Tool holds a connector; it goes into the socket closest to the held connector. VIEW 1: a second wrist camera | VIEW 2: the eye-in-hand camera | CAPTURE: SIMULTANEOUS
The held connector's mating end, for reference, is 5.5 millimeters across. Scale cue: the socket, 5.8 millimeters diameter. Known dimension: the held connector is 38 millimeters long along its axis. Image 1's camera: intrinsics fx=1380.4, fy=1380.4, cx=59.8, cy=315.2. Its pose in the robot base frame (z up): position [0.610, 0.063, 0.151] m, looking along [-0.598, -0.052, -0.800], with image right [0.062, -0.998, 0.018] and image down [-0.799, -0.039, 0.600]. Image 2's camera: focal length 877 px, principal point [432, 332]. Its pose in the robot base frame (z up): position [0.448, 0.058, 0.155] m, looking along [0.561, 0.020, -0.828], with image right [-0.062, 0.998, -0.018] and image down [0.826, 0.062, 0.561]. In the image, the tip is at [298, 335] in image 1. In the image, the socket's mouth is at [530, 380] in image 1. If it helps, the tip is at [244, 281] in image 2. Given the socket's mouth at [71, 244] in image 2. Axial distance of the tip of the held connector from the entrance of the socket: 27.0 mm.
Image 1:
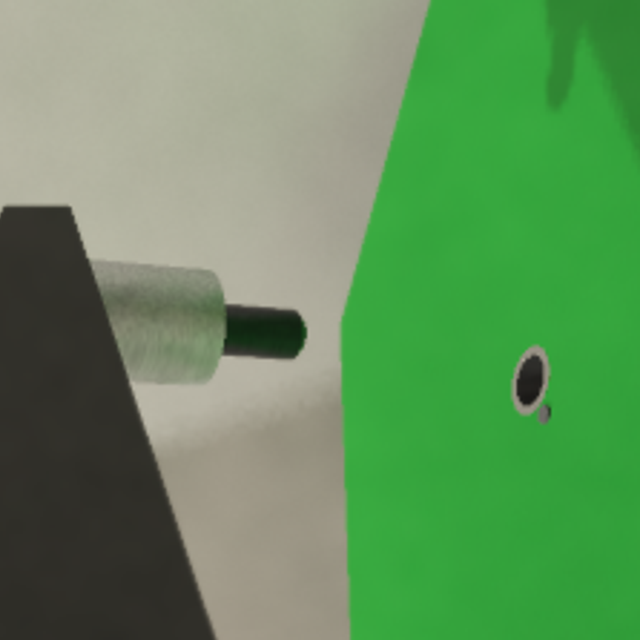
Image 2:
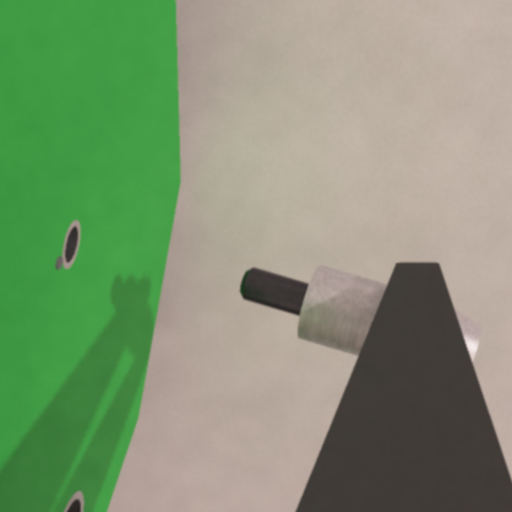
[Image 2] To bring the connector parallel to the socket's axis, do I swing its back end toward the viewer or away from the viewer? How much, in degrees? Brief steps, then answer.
If it were straight, the connector would be seen about 84° from end-on
It's seen about 76° from end-on
Its back end leans 84 - 76 = 8° toward the viewer, so its tip points away from the viewer
Answer: 8° away
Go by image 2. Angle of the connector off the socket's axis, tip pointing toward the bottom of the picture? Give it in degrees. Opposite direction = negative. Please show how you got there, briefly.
Tip at [244, 281]
30 mm back along its center line: [424, 335]
If it were straight, that would be at [426, 322]
The difference has a component of 13.6 px toward the bottom of the picture
At about 6.22 px/mm, that's 13.6 / 6.22 = 2.2 mm
Its back end leans asin(2.2 / 30) = 4° that way, so its tip points toward the top of the picture
Answer: -4
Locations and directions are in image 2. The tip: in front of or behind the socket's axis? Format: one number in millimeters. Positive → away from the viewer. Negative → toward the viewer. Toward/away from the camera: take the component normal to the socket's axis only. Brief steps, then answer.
Image 2: tip at [244, 281], socket at [71, 244]
Image 1: tip at [298, 335], socket at [530, 380]
Let g be the gap along the axis, d the offset away from image 2's camera, and s the offset downward in image 2
s ≈ -0.1 mm
In image 2 it looks 25.9 mm out along the axis: 0.96 g + 0.27 d = 25.9
In image 1 it looks -0.1 mm across the axis (down is positive): -0.93 d - 0.38 s = -0.1
Solving: g = 26.9 mm, d = 0.1 mm
Answer: +0.1
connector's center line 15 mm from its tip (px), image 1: [166, 325]
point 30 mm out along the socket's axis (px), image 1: [271, 330]
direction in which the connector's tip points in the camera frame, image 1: [0.96, 0.07, 0.28]
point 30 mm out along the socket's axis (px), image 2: [262, 286]
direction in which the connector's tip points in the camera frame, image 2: [-0.96, -0.28, 0.02]
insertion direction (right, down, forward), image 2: [-0.97, -0.21, -0.12]
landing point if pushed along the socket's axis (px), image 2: [71, 244]
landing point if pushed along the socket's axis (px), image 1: [530, 379]
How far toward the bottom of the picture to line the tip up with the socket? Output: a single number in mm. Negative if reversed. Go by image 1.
+0.1
